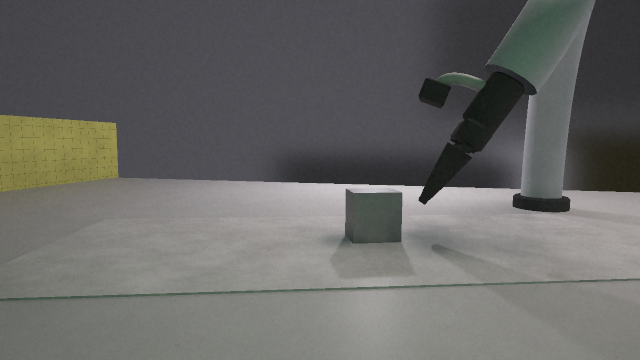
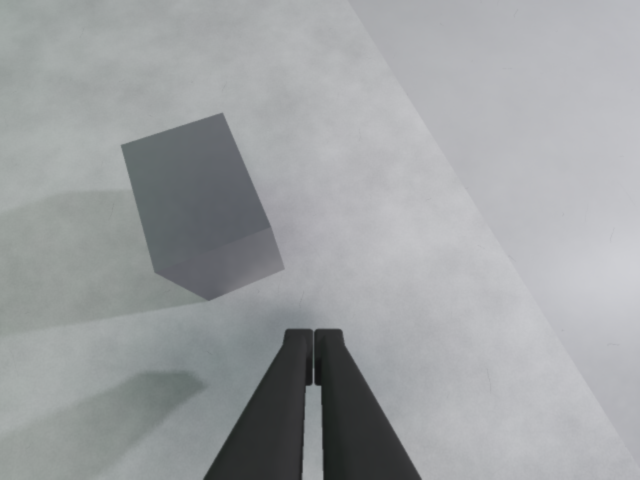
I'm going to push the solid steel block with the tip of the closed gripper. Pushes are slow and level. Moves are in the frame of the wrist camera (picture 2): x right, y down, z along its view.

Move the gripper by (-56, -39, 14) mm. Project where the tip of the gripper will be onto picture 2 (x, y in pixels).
(180, 234)

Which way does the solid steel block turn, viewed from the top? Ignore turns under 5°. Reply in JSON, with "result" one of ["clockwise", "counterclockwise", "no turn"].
{"result": "clockwise"}

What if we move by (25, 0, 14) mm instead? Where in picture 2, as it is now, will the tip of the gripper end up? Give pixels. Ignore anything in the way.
(375, 329)
